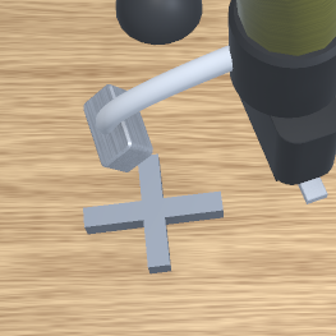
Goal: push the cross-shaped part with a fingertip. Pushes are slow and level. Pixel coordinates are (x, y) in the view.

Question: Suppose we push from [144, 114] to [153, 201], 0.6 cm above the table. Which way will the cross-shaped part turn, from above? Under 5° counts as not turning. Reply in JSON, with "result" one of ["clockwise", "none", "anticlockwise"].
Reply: {"result": "none"}
